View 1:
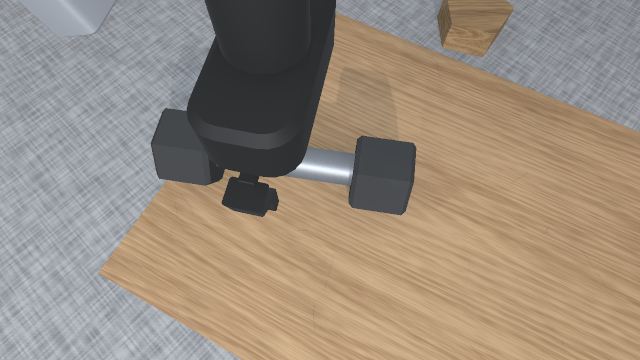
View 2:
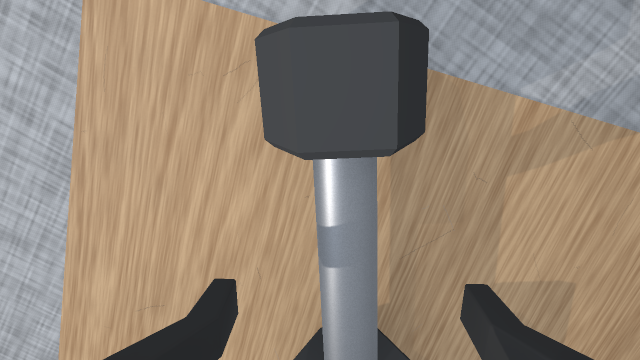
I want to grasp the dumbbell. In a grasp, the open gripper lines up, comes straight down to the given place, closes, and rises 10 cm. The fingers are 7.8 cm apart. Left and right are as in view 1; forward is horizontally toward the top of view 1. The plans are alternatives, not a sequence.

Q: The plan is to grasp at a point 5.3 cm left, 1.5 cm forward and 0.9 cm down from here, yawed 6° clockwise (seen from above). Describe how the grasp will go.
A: It slips out of the fingers as they lift.

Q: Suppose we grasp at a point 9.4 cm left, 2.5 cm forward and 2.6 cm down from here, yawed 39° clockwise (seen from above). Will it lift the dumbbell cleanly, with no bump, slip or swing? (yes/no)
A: no

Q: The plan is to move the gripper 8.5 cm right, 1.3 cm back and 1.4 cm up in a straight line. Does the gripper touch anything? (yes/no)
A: no

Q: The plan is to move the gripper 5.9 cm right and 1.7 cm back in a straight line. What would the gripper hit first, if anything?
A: Nothing
